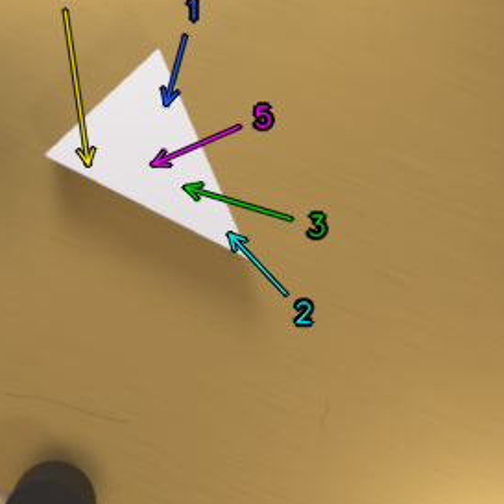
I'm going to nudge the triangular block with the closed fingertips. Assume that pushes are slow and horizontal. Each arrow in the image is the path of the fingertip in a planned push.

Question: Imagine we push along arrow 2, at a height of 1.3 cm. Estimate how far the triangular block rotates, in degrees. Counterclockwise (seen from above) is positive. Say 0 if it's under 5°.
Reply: 0
